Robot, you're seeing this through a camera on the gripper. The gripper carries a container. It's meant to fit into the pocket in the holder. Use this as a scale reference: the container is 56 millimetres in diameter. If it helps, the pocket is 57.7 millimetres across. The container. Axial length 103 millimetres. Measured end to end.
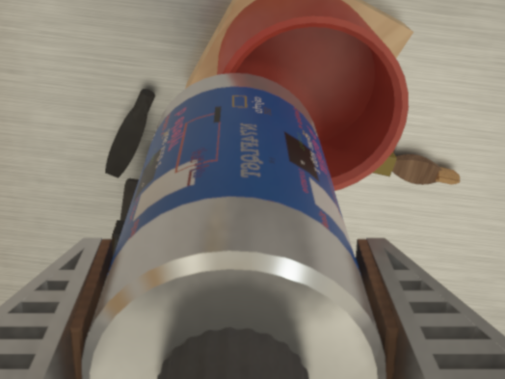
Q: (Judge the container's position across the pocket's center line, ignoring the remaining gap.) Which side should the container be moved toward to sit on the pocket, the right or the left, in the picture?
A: right
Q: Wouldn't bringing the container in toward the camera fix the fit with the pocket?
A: Yes
